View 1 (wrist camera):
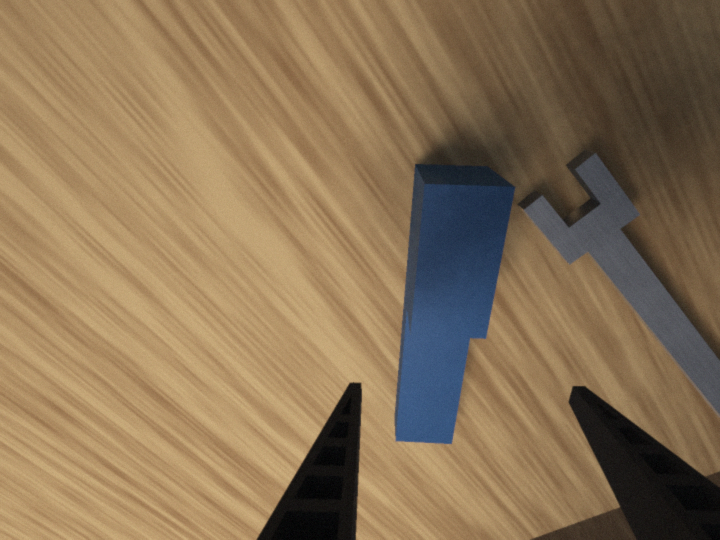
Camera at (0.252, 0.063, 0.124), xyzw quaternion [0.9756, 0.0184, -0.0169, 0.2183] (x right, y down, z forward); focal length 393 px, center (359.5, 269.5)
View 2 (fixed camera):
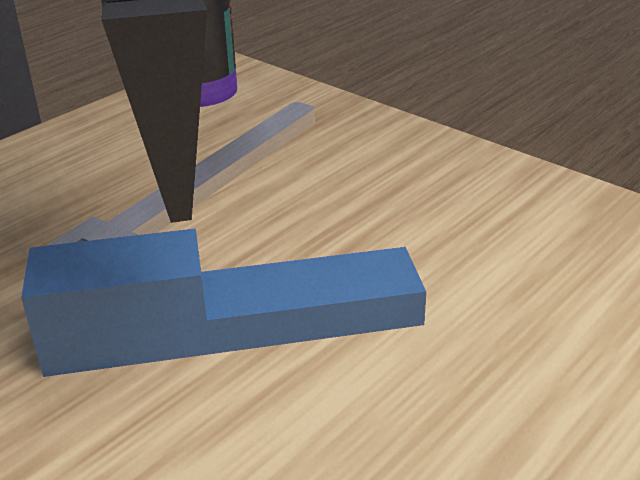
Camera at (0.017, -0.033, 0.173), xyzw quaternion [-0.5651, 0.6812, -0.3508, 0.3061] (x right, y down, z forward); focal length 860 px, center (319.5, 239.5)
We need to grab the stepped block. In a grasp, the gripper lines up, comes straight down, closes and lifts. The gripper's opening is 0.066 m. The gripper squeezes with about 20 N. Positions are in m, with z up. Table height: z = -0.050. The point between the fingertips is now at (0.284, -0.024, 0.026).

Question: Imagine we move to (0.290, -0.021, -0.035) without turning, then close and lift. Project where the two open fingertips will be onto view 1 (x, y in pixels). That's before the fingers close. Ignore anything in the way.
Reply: (380, 291) and (526, 292)

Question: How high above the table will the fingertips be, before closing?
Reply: 0.015 m

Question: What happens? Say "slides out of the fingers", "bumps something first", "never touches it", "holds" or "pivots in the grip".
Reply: holds

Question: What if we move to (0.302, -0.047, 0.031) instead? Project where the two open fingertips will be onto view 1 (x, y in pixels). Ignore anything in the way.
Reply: (413, 454) and (615, 459)

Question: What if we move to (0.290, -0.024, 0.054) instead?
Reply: (379, 468) and (643, 475)

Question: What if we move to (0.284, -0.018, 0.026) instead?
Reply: (362, 373) and (576, 376)

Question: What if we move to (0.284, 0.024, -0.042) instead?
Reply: (371, 190) and (528, 189)

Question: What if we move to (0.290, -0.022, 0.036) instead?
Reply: (380, 407) and (607, 412)

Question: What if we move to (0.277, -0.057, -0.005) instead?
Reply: (345, 396) and (500, 398)

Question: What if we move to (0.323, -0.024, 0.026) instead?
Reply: (482, 396) and (695, 400)

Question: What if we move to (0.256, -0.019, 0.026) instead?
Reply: (276, 373) and (485, 376)
